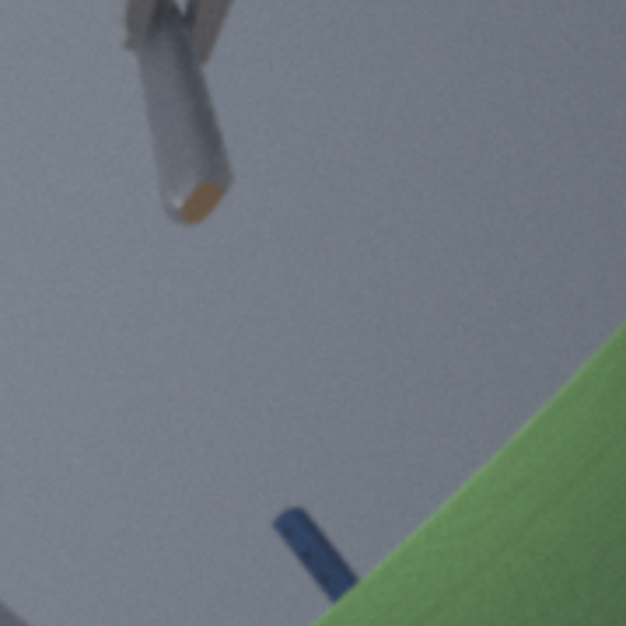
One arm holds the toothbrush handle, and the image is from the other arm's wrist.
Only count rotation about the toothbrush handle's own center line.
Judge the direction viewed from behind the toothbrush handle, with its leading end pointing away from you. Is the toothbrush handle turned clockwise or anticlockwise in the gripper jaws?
anticlockwise

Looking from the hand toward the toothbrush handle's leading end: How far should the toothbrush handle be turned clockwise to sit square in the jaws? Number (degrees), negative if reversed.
13.4

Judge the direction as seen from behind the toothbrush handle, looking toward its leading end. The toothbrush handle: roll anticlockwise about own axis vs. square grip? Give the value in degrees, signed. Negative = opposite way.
13.4
